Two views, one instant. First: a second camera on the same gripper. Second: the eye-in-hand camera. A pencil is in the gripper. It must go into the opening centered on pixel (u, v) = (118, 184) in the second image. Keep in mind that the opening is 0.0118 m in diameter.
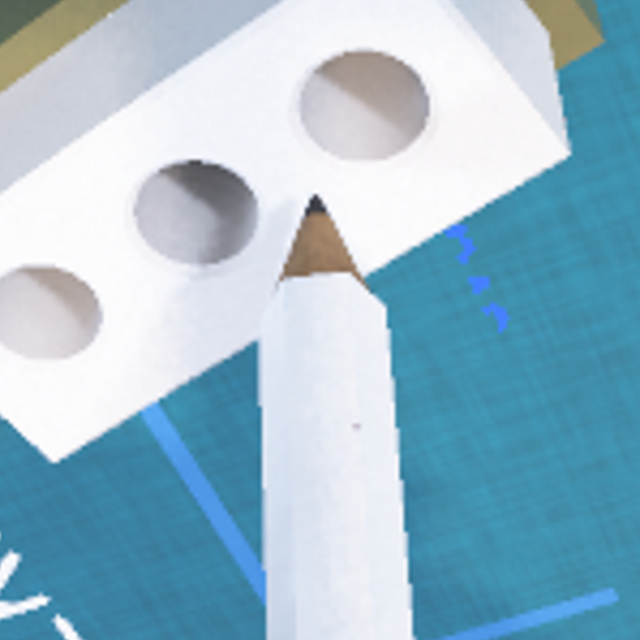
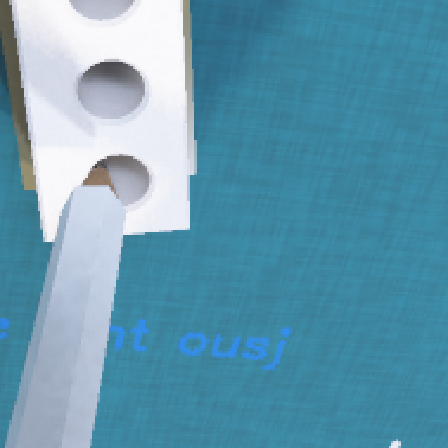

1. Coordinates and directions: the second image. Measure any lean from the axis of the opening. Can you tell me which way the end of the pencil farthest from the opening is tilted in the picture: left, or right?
Left
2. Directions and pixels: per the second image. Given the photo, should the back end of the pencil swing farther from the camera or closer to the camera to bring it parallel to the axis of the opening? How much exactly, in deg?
3.5° farther
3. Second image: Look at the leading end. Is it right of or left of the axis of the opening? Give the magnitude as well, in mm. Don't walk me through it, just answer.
3 mm left
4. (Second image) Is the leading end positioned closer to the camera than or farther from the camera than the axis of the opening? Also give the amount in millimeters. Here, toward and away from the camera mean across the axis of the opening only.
8 mm closer
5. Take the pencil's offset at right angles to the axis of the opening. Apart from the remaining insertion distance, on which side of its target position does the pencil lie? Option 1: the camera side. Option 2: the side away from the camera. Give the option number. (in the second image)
1
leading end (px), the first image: (315,199)
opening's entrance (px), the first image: (364,112)
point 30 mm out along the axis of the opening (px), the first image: (368,312)
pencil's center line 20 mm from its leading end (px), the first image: (324,363)
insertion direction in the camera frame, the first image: [0.02, -0.71, 0.71]
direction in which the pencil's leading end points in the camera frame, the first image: [-0.03, -0.81, 0.59]
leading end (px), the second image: (102,164)
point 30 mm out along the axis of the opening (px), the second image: (132,292)
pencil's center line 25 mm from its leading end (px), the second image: (86,248)
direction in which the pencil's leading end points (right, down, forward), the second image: [0.21, -0.61, 0.77]
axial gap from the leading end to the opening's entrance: 4 mm
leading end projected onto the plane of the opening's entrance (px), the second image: (100,151)
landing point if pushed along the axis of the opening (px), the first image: (316,174)
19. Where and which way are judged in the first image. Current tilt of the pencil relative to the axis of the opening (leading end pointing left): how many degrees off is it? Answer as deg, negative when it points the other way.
2.7
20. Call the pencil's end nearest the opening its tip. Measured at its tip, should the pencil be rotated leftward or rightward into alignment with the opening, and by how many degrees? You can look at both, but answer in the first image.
Rightward, 2.7°
